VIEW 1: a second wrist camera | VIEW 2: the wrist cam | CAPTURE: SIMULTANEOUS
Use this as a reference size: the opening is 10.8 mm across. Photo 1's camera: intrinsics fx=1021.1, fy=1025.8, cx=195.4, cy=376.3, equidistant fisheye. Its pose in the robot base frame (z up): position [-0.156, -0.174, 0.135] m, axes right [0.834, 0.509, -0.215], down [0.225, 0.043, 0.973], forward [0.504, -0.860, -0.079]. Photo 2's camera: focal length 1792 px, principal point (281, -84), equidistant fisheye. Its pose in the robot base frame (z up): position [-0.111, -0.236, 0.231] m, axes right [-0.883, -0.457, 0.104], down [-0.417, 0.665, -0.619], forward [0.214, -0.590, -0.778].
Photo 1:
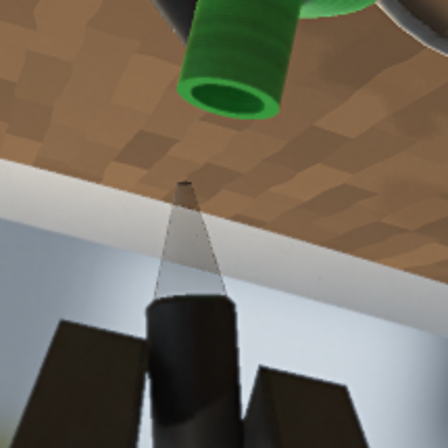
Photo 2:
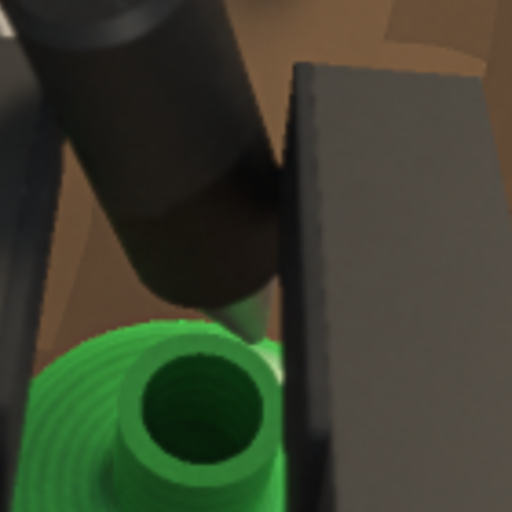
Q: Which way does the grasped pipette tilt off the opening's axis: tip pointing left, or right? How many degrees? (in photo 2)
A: 15° right

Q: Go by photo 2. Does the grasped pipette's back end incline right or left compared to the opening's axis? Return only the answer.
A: left

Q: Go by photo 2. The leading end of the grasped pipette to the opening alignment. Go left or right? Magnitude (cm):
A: 0.31 cm left

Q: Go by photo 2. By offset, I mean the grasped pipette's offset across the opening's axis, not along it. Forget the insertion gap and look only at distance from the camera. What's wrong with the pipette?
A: Too far from the camera.

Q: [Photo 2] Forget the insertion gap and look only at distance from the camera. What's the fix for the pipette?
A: Move it toward the camera.
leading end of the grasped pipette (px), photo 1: (184, 183)
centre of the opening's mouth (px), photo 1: (227, 99)
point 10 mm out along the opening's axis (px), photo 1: (212, 165)
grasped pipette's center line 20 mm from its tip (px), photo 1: (191, 325)
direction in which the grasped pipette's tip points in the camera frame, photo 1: [-0.05, -1.00, 0.05]
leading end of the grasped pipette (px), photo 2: (253, 333)
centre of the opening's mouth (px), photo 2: (202, 408)
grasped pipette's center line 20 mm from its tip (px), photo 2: (204, 216)
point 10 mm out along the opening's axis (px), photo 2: (210, 362)
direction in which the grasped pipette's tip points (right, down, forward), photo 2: [0.17, 0.62, 0.77]
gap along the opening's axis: 1.31 cm
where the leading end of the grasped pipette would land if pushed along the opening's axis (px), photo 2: (240, 395)
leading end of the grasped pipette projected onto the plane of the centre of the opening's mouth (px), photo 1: (204, 97)

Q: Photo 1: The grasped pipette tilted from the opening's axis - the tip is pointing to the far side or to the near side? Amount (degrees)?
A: 1° to the near side

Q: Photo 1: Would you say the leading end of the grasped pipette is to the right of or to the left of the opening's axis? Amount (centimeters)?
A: 0.33 cm left

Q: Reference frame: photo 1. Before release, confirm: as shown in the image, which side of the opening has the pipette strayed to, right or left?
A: Left
